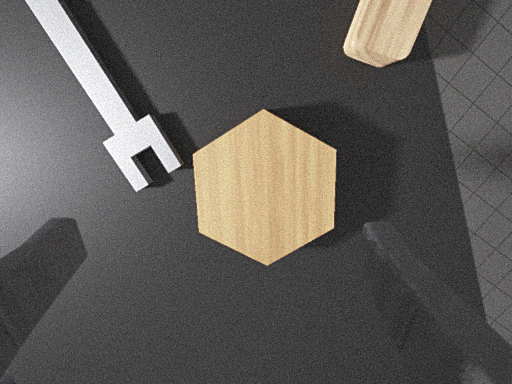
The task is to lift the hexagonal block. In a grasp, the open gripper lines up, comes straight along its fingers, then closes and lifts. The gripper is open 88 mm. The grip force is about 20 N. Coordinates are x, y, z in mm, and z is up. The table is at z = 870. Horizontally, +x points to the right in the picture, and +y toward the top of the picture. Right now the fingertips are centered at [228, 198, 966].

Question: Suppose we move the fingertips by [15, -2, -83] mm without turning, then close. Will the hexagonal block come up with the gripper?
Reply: Yes.

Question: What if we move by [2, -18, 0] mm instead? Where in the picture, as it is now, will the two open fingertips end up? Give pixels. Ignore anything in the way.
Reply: [95, 288] and [360, 292]
